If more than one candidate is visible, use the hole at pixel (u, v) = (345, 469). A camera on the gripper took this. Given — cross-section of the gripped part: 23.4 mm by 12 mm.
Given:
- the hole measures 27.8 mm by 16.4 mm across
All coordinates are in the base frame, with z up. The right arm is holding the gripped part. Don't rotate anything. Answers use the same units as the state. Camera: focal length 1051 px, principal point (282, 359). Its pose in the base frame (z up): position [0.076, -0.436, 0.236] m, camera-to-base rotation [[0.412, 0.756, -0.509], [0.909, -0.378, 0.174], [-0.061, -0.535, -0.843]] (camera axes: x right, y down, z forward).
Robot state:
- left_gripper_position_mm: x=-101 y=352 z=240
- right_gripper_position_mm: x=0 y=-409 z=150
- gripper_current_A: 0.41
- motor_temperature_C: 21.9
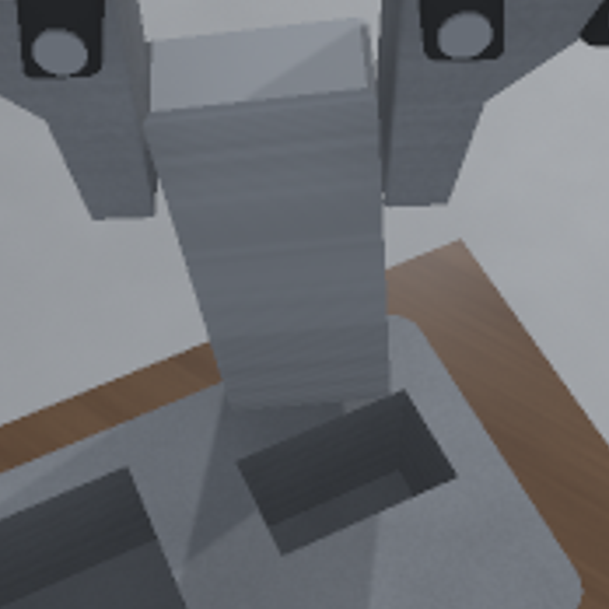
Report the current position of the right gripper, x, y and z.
x=0 y=-409 z=150
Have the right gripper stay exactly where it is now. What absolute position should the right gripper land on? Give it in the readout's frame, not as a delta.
x=0 y=-409 z=150
